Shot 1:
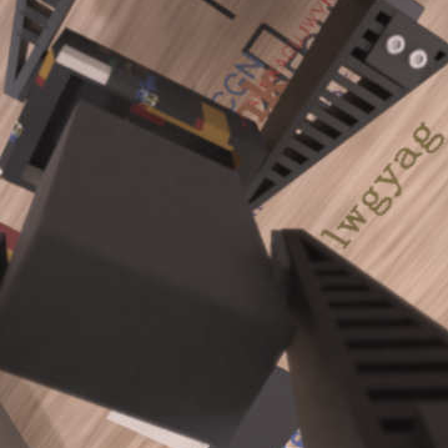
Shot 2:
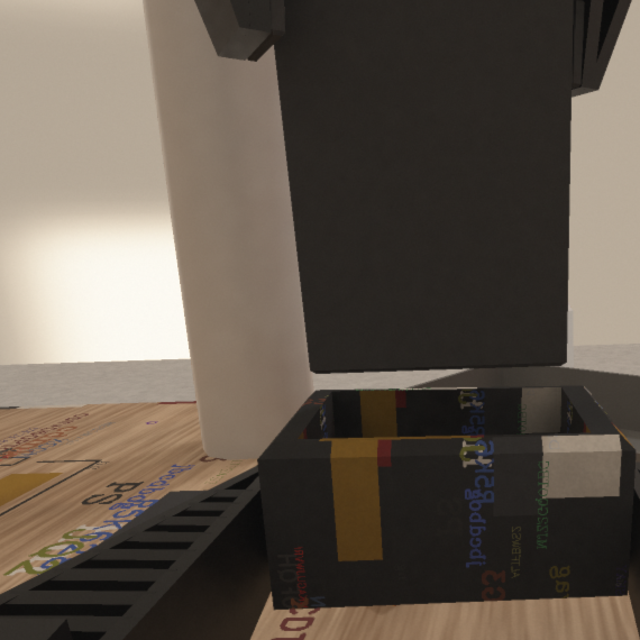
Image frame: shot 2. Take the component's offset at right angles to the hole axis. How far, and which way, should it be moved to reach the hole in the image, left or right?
1.0 mm right
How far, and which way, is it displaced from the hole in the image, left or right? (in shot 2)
1.0 mm left
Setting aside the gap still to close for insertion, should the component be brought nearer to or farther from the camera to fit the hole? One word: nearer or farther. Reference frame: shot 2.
farther
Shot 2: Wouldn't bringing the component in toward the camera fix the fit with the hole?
No
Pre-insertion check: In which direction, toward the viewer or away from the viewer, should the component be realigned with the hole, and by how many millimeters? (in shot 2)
Away from the viewer, 2.4 mm
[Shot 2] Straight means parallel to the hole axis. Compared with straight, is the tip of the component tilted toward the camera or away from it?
The tip is tilted 2° away from the camera.
